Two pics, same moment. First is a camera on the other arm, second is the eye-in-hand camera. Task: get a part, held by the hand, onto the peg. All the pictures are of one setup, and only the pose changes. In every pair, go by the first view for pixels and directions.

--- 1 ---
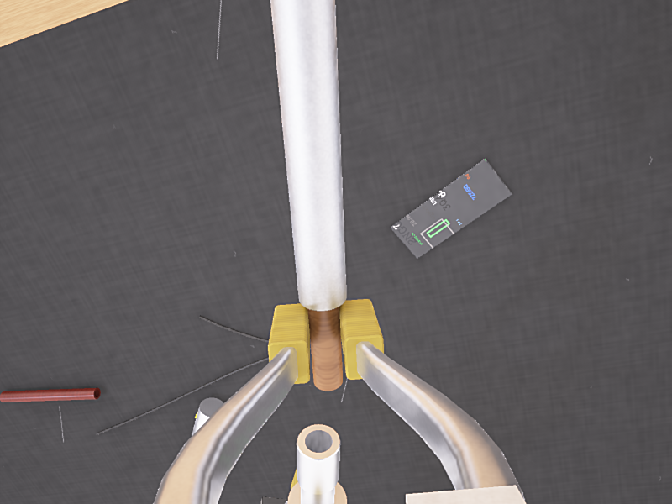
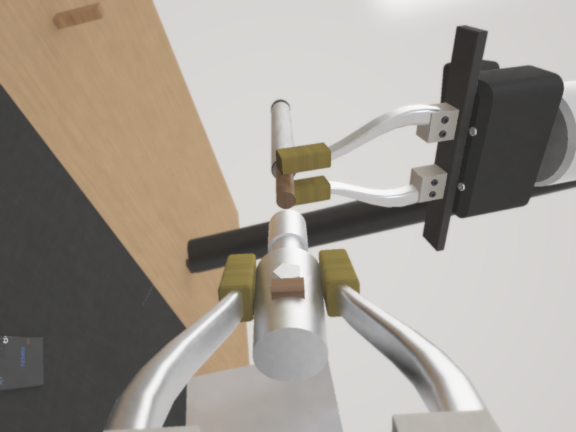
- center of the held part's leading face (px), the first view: (318, 441)
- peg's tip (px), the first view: (328, 380)
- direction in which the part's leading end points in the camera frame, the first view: [0.03, -0.87, -0.49]

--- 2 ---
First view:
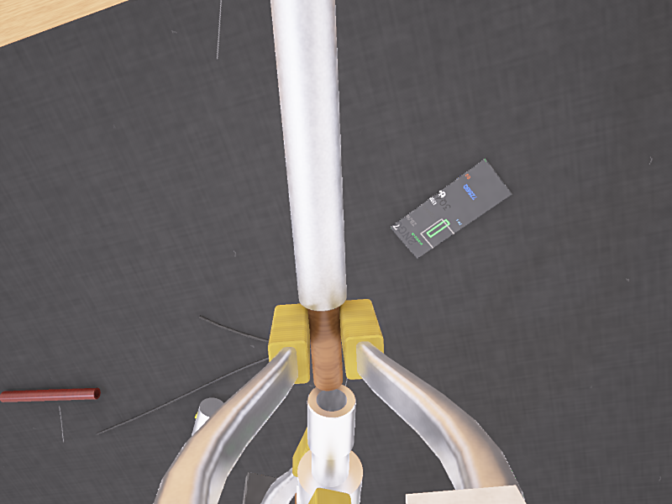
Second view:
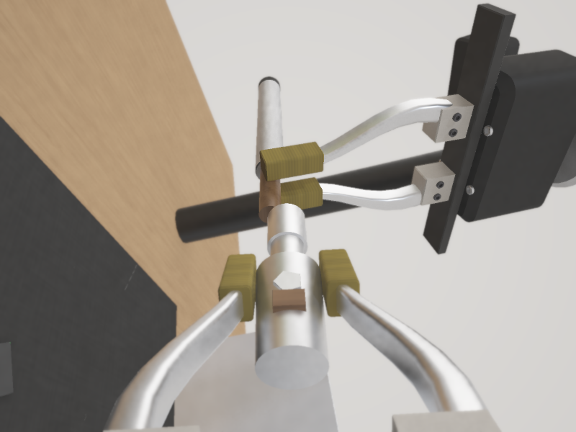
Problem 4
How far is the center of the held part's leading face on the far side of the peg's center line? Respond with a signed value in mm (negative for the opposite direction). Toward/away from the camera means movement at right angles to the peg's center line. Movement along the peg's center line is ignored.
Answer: -6.7
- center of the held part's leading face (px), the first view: (331, 399)
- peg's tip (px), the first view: (328, 380)
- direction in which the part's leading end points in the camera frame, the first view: [0.02, -0.87, -0.49]

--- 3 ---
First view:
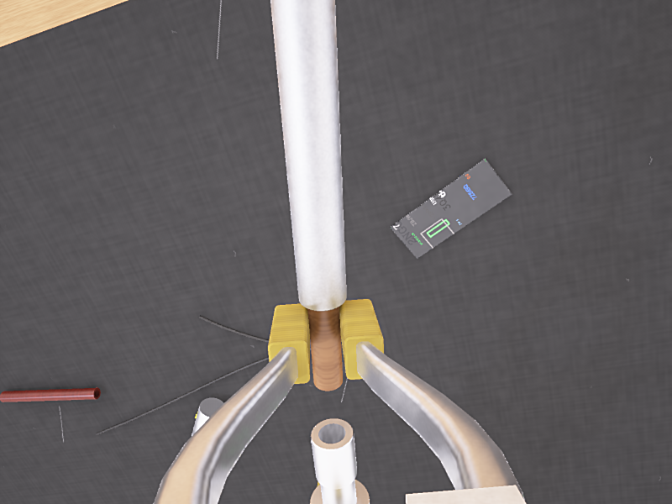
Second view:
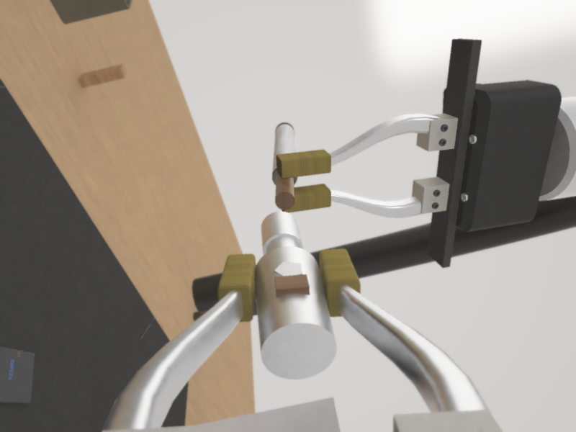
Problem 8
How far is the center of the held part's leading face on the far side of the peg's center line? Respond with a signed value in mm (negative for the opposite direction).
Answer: 2.4
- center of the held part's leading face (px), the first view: (332, 433)
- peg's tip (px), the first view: (328, 380)
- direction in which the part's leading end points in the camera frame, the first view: [-0.08, -0.91, -0.41]
